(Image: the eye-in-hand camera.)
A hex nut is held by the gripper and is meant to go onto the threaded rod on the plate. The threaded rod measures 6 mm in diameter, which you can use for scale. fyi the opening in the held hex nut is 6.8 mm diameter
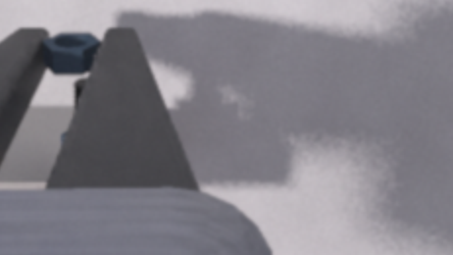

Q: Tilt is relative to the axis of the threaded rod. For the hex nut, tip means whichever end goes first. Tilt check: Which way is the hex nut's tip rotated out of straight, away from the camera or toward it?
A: The tip is rotated 4° away from the camera.
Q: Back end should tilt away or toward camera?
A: away
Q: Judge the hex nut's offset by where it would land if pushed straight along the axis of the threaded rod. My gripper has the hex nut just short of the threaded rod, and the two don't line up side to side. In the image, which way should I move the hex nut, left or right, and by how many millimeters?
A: Right, 3 mm
